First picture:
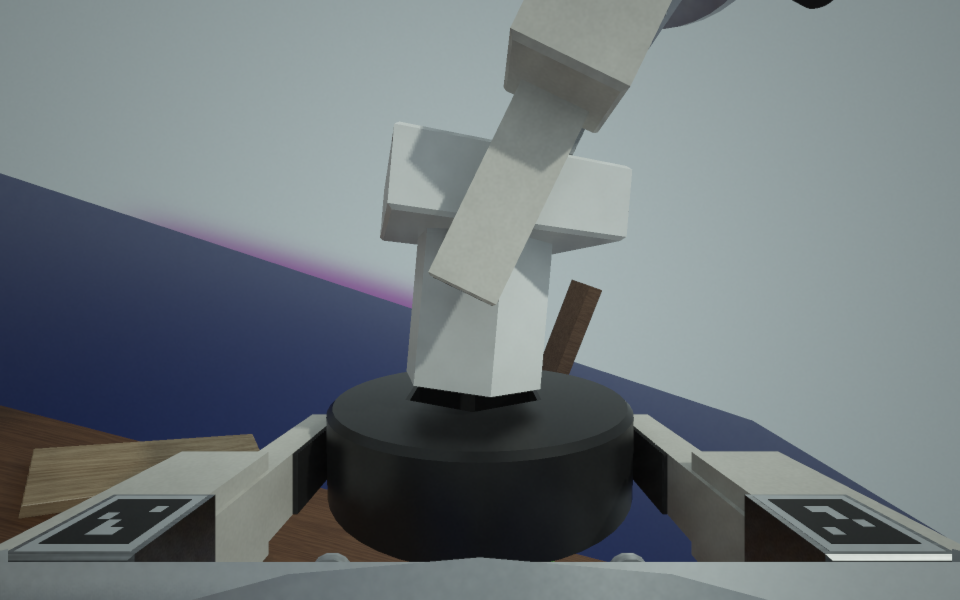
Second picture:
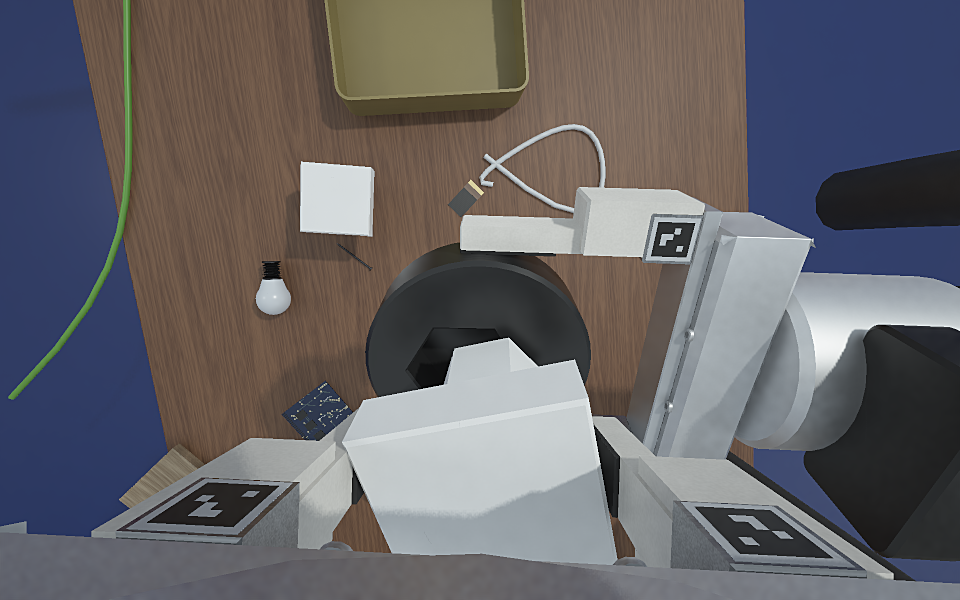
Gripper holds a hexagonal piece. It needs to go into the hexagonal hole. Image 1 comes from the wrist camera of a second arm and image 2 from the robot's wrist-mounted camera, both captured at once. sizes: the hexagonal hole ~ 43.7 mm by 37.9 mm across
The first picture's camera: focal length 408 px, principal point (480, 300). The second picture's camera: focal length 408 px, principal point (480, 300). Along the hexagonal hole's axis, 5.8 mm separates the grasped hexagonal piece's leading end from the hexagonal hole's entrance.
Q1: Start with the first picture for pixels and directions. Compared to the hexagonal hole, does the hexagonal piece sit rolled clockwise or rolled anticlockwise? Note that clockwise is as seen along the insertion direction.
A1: anticlockwise
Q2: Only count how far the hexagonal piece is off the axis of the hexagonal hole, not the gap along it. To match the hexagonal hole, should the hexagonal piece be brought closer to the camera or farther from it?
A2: Farther
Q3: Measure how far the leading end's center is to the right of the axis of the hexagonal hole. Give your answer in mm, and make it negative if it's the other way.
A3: -1.0
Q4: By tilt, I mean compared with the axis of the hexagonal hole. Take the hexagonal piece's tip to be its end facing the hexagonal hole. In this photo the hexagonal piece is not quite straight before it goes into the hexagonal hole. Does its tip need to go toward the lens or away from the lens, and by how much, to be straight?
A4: Away from the lens, 2.3°
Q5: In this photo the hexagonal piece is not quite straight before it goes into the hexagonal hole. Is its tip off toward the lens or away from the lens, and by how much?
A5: Toward the lens, 2.3°
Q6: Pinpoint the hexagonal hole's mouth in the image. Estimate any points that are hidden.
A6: (473, 389)
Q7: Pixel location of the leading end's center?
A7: (470, 379)
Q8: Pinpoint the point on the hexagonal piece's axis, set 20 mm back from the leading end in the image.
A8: (476, 311)
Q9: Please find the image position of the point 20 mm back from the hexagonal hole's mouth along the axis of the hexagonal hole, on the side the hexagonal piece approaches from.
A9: (473, 327)
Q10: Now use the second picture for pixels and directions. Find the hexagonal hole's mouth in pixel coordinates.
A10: (463, 372)
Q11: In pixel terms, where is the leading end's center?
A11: (492, 383)
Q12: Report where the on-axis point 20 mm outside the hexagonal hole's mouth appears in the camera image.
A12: (461, 406)
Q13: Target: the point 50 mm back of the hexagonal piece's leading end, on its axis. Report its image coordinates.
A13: (490, 488)
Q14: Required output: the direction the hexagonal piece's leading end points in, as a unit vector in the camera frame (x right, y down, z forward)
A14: [0.04, -0.36, 0.93]
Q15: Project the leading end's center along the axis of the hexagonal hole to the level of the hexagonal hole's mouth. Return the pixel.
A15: (491, 374)
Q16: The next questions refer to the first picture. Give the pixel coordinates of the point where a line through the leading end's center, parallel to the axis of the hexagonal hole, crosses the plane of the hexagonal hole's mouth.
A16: (470, 399)
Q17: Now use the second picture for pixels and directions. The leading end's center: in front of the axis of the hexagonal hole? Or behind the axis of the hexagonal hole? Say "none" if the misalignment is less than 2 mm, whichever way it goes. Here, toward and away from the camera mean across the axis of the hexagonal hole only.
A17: none
